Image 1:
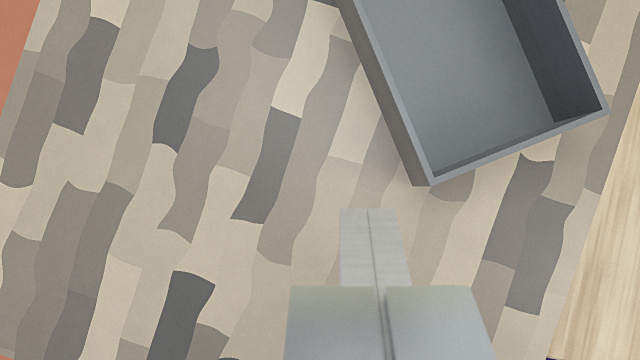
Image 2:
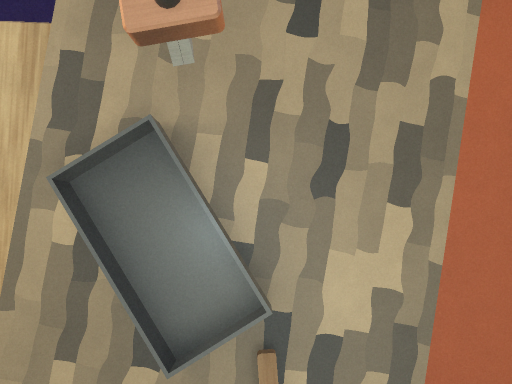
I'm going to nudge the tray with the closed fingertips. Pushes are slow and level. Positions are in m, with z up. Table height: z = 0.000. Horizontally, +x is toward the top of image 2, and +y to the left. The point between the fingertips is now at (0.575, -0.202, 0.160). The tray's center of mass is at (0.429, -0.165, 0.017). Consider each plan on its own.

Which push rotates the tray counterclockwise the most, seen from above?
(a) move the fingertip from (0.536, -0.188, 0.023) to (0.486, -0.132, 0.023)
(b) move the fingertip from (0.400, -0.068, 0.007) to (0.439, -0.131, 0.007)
(a)

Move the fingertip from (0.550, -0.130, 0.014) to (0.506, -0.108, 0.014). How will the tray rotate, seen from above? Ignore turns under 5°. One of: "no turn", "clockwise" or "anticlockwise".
anticlockwise

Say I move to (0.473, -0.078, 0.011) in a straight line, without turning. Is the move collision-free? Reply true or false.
false

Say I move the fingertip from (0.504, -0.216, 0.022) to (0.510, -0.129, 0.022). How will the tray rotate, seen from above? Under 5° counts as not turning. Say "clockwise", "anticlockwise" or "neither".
anticlockwise

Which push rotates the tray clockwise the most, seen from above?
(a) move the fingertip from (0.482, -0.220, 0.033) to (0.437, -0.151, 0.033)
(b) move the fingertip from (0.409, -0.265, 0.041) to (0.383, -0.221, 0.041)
(b)

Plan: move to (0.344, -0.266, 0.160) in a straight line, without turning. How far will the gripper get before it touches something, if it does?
All the way

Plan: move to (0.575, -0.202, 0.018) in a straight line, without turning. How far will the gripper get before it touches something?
All the way

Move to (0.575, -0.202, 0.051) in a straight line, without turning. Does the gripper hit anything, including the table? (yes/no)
no
